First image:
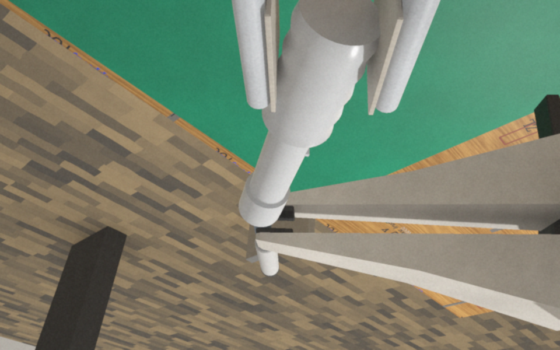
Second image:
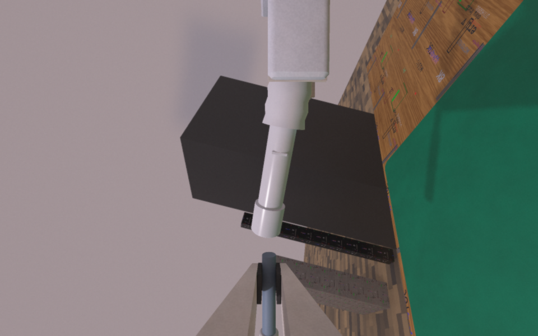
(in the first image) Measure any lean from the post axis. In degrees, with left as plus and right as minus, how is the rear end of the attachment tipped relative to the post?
-15°
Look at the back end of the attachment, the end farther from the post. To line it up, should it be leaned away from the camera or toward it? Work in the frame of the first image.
Toward it
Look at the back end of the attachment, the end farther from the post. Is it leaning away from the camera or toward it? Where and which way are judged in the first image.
Away
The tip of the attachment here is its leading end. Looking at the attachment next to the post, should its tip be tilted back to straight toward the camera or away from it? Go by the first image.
Its tip should be tilted back away from the camera.
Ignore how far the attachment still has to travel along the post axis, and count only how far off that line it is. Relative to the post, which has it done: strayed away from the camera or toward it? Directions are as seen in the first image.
toward
